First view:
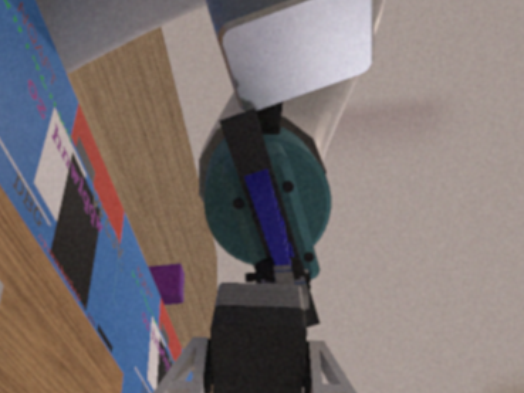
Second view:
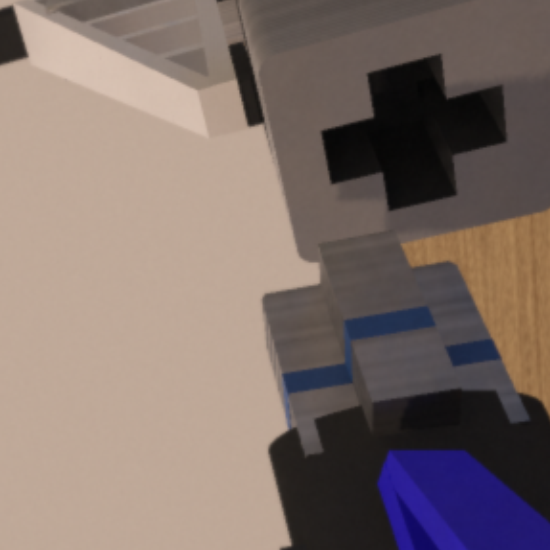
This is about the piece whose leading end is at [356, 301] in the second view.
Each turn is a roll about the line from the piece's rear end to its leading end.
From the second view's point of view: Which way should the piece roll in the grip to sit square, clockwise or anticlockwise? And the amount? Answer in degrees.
Clockwise, 14.6 deg
